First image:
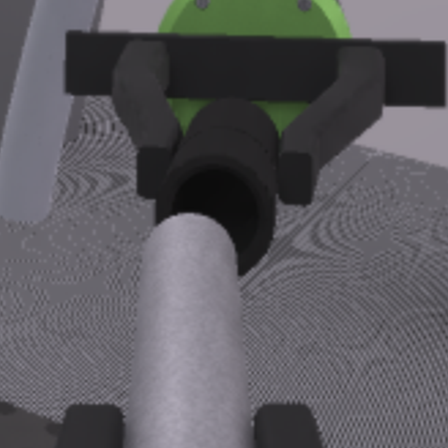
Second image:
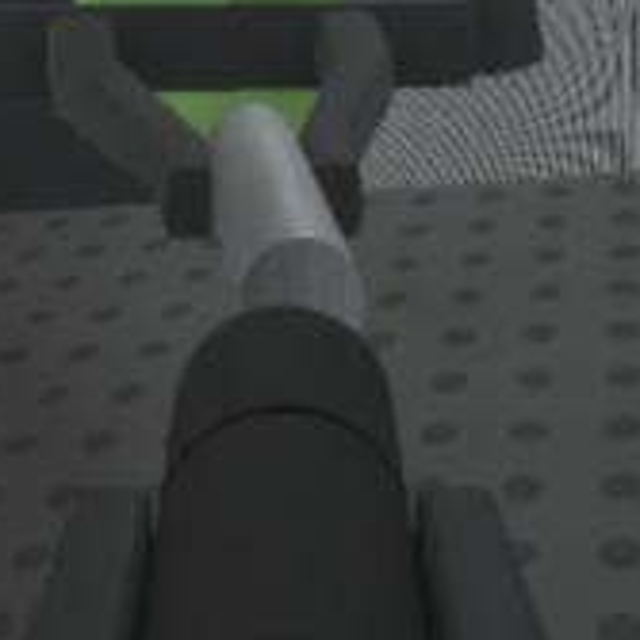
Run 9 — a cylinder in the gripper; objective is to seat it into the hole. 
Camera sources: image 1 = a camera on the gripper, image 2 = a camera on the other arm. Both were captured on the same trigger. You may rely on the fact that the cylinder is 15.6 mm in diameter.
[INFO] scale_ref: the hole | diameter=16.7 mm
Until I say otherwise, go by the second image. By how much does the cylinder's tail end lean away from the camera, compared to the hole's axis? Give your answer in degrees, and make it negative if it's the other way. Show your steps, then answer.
Leading end at [301, 304]
50 mm back along its center line: [262, 187]
If it were straight, that would be at [297, 160]
The difference has a component of 26.0 px away from the camera
At about 6.48 px/mm, that's 26.0 / 6.48 = 4.0 mm
Its tail end leans asin(4.0 / 50) = 5° that way, so its leading end points toward the camera
Answer: 5
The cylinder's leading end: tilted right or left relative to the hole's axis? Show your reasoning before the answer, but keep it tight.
Leading end at [301, 304]
50 mm back along its center line: [262, 187]
If it were straight, that would be at [297, 160]
The difference has a component of 35.1 px left
At about 6.48 px/mm, that's 35.1 / 6.48 = 5.4 mm
Its tail end leans asin(5.4 / 50) = 6° that way, so its leading end points right
Answer: Right
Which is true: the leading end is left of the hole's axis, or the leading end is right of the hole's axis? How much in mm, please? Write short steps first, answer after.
Leading end at [301, 304], hole at [283, 413]
Gap along the axis ≈ 24.6 mm
Pushed straight in, it lands at [304, 409]
Its miss has a component of 20.6 px right
Scale that way ≈ 9.61 px/mm
Offset = 20.6 / 9.61 = 2.1 mm
Answer: Right, 2.1 mm
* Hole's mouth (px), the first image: [214, 217]
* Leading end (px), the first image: [189, 261]
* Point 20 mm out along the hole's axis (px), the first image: [204, 255]
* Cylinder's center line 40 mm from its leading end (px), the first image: [189, 402]
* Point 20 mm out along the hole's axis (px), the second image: [283, 325]
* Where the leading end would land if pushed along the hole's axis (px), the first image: [203, 214]
